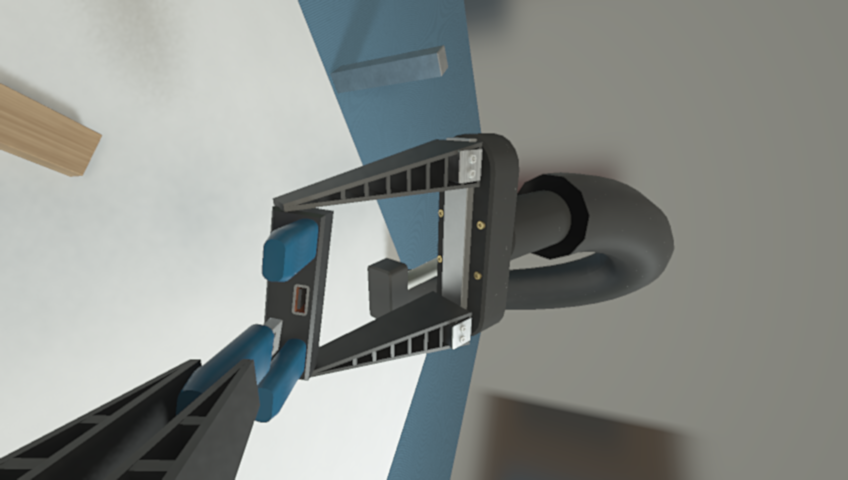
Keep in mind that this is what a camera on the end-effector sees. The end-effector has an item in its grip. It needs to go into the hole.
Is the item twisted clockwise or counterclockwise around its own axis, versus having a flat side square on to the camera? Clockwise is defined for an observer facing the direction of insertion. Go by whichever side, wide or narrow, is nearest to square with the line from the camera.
Counterclockwise
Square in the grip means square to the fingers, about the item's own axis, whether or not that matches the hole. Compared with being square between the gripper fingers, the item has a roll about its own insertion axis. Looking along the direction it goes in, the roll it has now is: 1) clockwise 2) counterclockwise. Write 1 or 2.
1
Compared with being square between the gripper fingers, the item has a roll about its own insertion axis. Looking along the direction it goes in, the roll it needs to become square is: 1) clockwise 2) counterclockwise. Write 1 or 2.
2
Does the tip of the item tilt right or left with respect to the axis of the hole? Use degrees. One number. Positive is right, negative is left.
0
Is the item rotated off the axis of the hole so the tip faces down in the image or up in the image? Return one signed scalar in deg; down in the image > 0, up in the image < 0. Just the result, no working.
2
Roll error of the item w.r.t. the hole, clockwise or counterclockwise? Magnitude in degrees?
3° clockwise
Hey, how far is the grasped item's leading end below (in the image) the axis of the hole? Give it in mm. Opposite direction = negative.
1.8
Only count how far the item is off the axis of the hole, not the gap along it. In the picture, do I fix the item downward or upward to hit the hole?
Fix it upward in the picture.
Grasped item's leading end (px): (274, 333)
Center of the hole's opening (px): (300, 300)
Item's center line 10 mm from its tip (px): (261, 346)
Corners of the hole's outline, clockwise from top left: (296, 286), (307, 288), (304, 313), (294, 311)
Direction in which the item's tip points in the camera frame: [0.02, -0.17, 0.99]
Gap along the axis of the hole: 28.0 mm
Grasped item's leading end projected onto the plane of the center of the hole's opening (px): (300, 303)
